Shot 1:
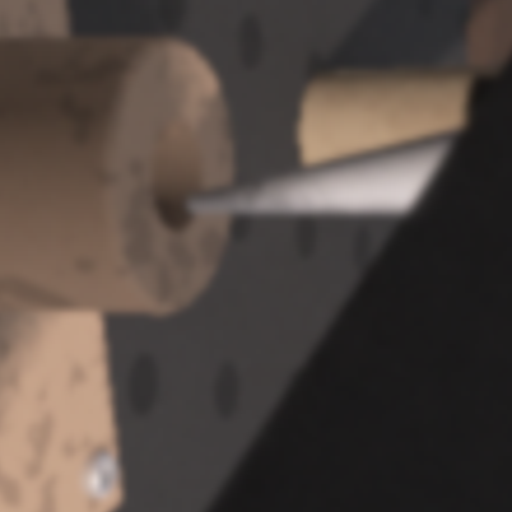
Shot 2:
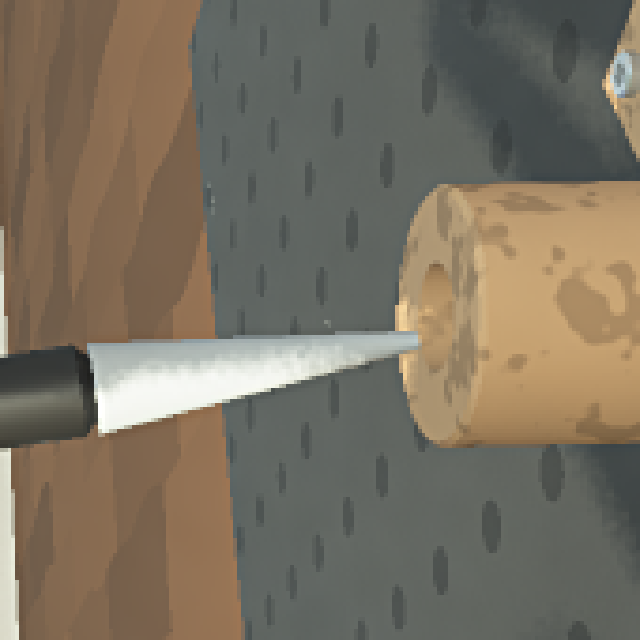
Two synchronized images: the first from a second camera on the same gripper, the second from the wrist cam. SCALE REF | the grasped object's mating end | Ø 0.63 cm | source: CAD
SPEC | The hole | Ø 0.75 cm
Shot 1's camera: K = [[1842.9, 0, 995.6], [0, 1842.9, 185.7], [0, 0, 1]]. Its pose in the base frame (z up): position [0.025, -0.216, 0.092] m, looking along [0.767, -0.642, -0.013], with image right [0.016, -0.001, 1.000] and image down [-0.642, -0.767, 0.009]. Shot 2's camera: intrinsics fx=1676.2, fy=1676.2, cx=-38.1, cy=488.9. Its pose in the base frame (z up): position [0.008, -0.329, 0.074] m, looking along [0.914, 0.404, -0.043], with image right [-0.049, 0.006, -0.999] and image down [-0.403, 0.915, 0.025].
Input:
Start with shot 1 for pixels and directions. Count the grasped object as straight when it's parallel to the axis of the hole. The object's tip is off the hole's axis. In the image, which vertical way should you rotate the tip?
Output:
Up
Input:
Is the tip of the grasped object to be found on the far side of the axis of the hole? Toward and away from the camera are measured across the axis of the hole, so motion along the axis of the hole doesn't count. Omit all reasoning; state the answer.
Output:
No
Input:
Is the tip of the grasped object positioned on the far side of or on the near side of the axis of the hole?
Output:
Near side
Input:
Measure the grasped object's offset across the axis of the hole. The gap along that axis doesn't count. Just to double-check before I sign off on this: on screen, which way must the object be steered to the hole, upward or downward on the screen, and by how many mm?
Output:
Upward, 1.8 mm
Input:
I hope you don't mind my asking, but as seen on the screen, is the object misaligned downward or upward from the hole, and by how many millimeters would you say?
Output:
Downward, 1.8 mm
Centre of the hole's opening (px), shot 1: (177, 175)
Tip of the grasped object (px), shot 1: (192, 203)
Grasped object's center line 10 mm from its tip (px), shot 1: (342, 184)
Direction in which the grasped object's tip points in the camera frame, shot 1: [-0.99, 0.12, 0.08]
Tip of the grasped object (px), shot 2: (416, 340)
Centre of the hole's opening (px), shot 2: (435, 317)
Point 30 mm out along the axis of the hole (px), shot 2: (2, 326)
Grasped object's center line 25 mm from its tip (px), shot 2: (48, 395)
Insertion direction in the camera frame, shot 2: [1.00, -0.03, 0.04]
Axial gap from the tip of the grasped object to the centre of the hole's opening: 2.3 mm
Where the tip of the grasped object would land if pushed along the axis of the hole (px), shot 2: (450, 339)
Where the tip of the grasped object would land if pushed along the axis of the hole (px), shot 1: (157, 202)
